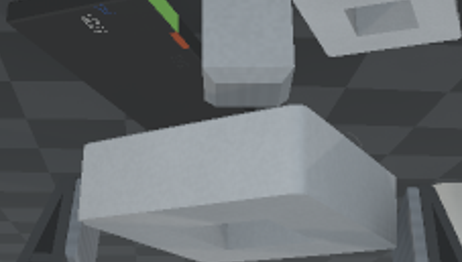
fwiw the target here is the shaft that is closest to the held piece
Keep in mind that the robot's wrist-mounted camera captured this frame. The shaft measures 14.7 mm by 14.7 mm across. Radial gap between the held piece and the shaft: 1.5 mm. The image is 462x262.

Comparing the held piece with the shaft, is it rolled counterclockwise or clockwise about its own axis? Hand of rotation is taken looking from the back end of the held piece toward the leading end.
Counterclockwise

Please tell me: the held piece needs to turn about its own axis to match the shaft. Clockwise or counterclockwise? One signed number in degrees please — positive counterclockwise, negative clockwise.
-31

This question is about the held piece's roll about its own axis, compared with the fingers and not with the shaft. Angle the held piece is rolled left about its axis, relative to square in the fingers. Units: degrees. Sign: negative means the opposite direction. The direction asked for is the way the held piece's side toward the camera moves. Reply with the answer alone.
31

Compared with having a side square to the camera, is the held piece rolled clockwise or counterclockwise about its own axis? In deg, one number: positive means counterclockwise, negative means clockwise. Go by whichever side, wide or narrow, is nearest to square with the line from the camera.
30

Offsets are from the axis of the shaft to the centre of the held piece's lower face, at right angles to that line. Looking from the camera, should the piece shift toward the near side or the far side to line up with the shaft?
Near side

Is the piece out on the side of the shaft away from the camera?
Yes

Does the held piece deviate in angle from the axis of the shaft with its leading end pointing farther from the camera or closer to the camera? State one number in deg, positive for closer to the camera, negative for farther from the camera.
-1

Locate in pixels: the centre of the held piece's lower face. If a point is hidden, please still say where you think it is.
[247, 161]

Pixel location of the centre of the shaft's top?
[247, 95]

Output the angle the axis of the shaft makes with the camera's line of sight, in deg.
69°

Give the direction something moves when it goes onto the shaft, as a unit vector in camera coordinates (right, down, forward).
[0.00, -0.96, 0.26]

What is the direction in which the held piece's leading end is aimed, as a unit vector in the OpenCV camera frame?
[0.04, -0.96, 0.28]

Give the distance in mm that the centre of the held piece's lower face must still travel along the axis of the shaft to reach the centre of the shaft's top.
10 mm

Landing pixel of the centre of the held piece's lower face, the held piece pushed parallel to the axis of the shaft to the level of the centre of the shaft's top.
[246, 105]

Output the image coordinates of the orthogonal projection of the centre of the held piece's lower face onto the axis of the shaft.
[249, 153]
